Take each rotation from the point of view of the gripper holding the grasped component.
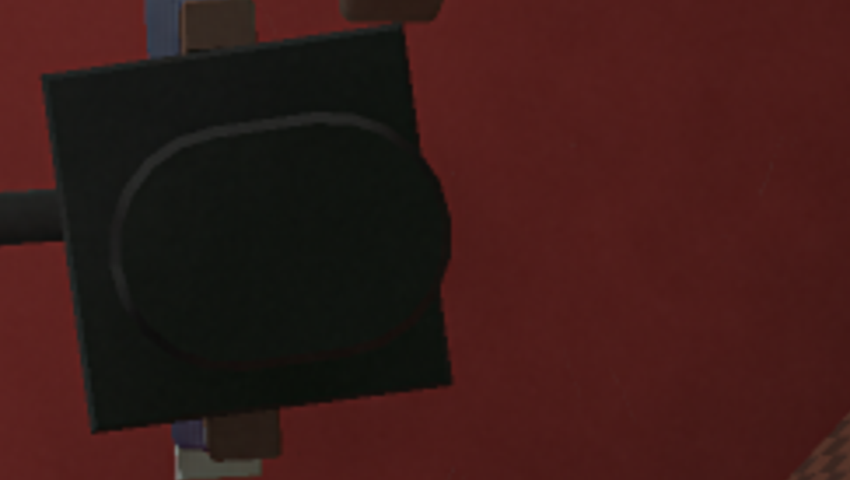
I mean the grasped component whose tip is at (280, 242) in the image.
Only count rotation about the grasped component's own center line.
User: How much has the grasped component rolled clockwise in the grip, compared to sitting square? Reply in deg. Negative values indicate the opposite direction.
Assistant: +4
